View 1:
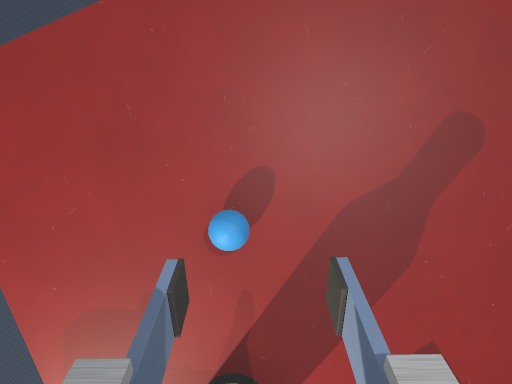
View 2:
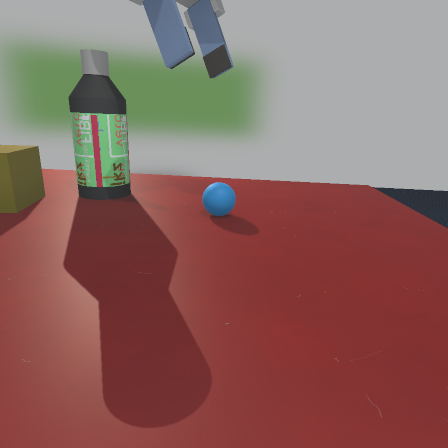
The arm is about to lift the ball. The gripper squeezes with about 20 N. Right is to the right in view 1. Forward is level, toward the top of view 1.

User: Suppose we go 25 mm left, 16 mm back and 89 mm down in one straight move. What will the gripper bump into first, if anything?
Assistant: Nothing
